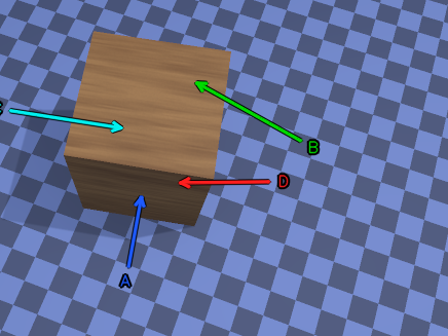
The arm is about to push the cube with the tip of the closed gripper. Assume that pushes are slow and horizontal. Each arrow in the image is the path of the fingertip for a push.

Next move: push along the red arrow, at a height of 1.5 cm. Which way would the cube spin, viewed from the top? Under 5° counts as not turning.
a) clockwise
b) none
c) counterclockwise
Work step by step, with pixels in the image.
The push goes from (268, 181) to (180, 182).
In the image, it goes mostly left.
The center of mass is at (149, 138). Projected to the push's height, it's at (148, 153).
The push's line passes below the center of mass.
Pushing left, below the center of mass, turns it clockwise.
Answer: a
